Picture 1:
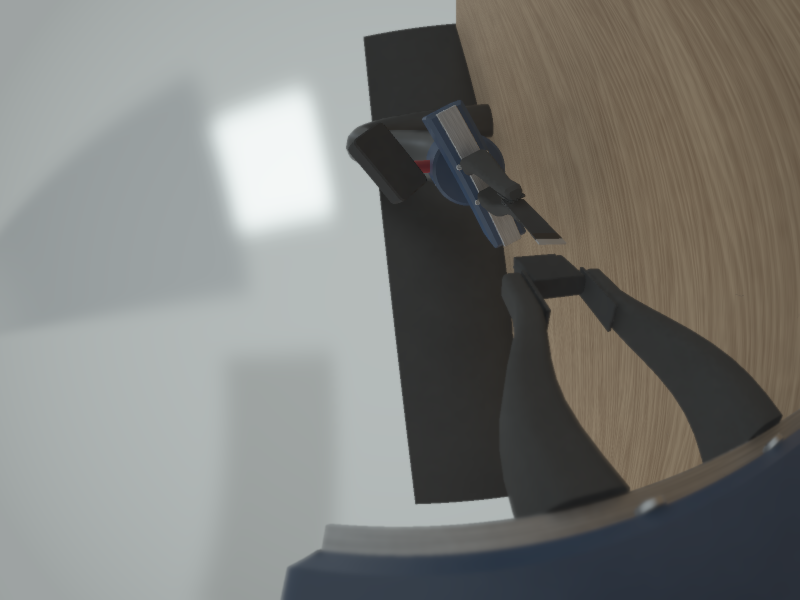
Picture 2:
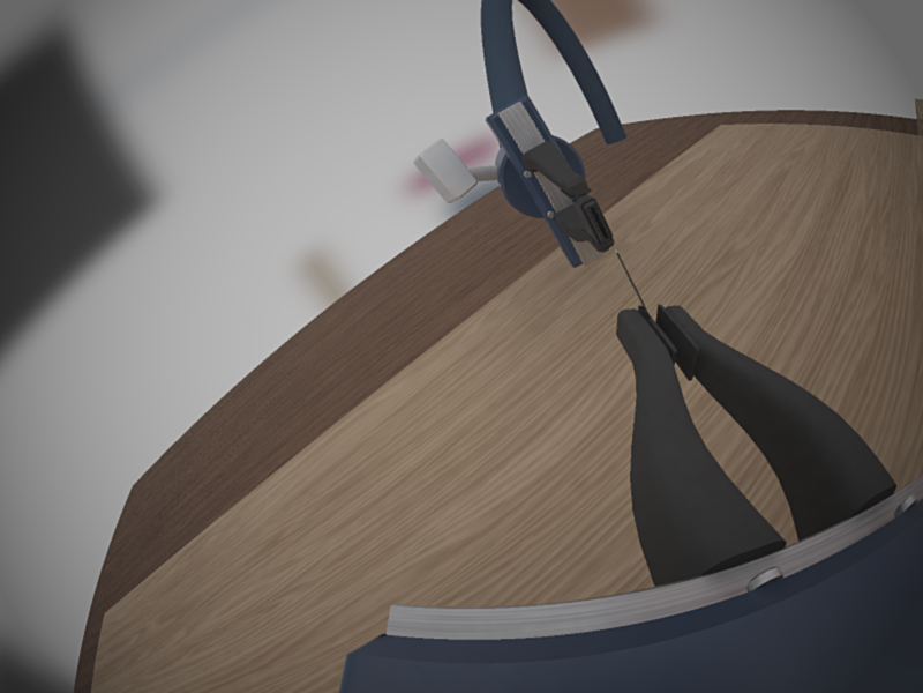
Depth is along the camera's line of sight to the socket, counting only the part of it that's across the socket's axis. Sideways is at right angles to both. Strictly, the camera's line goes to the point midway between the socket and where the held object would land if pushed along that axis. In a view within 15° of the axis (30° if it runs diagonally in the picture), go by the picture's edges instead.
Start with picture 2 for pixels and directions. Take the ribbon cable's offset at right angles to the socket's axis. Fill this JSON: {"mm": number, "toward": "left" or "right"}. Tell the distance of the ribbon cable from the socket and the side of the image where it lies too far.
{"mm": 7.8, "toward": "right"}
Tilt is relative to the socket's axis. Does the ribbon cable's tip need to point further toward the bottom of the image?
Yes
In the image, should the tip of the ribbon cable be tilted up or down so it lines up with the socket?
down
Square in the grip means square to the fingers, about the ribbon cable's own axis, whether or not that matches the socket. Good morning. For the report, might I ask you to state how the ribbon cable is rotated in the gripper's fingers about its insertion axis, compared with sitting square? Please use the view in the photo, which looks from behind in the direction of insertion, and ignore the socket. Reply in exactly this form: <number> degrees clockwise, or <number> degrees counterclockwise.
28 degrees counterclockwise
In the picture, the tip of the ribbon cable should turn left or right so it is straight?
left
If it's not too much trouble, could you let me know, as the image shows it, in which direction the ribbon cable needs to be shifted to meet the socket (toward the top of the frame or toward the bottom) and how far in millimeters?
Toward the top of the frame, 13.9 mm
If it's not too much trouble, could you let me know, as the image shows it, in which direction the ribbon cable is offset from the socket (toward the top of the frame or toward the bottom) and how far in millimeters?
Toward the bottom of the frame, 13.9 mm
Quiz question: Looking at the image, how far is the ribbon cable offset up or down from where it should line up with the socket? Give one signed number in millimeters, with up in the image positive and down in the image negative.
-13.9 mm
